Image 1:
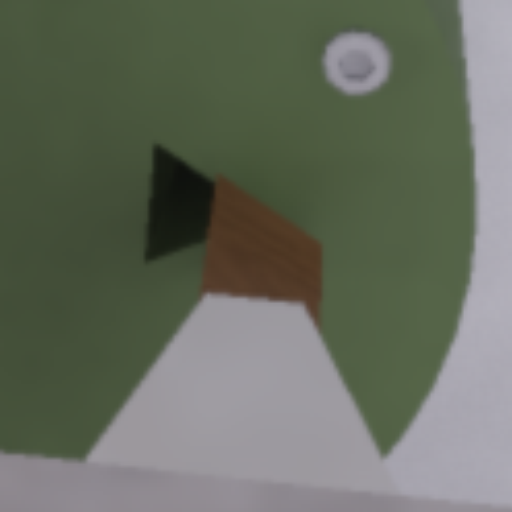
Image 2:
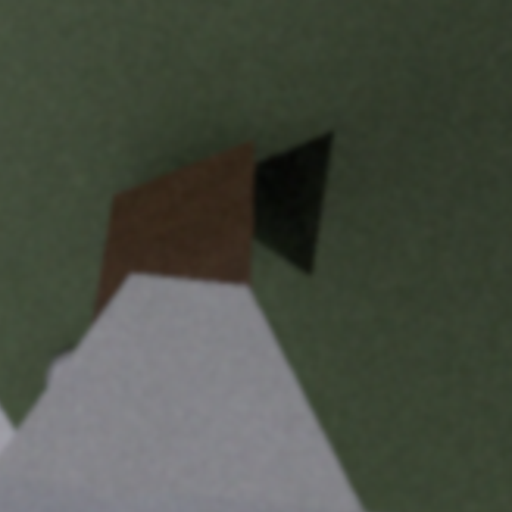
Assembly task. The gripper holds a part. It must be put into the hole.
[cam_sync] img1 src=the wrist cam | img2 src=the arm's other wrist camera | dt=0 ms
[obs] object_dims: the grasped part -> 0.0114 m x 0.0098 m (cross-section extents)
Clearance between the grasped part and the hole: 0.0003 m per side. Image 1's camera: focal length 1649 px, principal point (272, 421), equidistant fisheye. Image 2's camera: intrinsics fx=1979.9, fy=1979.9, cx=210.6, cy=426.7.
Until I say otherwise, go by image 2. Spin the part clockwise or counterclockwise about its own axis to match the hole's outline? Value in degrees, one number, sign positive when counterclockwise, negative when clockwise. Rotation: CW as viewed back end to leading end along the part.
0

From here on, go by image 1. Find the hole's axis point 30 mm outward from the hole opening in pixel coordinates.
(140, 375)

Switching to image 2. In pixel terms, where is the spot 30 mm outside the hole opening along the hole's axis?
(299, 404)

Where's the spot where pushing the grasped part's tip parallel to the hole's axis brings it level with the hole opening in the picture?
(200, 188)

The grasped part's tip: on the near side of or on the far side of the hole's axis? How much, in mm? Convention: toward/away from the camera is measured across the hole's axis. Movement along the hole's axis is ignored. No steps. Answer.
Near side, 1.5 mm

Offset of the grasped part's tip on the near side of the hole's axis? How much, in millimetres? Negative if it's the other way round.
1.5

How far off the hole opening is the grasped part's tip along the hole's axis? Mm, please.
2.9 mm

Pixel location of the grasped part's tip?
(201, 204)

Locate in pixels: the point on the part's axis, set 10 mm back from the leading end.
(196, 266)

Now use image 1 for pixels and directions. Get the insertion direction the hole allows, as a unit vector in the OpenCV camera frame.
[0.08, -0.53, 0.85]

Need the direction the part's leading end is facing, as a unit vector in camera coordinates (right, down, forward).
[0.03, -0.53, 0.85]

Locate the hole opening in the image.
(188, 208)

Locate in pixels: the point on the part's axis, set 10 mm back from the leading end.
(243, 285)

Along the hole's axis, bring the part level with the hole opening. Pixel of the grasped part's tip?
(251, 221)

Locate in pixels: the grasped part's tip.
(248, 234)

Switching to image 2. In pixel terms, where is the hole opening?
(276, 201)

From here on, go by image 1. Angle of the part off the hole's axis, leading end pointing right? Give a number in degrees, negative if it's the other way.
-3

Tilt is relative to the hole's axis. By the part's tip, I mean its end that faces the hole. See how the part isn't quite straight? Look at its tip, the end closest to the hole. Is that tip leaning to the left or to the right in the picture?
Left
